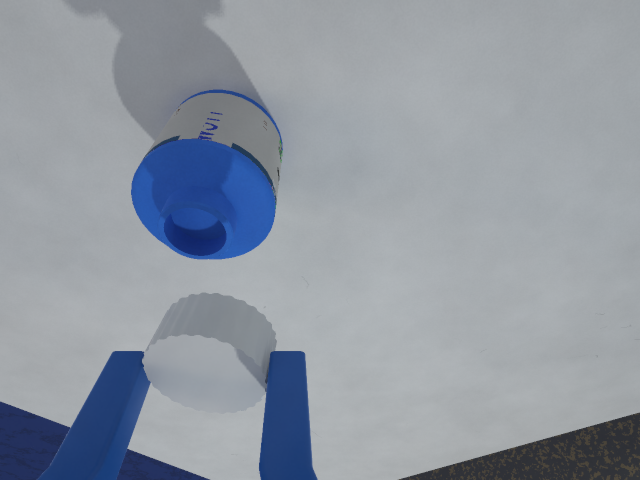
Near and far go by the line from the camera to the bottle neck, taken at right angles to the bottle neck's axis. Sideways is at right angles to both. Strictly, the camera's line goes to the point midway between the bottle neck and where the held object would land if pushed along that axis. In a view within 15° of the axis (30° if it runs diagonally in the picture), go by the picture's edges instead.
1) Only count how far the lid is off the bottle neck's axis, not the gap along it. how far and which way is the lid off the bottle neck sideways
16 mm right
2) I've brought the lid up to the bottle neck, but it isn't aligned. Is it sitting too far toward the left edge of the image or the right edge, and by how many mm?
The right edge, 16 mm
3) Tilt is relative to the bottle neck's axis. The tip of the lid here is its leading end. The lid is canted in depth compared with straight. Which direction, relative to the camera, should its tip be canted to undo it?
Toward the camera
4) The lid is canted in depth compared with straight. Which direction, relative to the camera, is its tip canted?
Away from the camera
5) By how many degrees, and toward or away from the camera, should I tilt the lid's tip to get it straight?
3 degrees, toward the camera.
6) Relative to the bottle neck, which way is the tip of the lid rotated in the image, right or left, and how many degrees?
Right, 7 degrees
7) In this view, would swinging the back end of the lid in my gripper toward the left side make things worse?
Yes
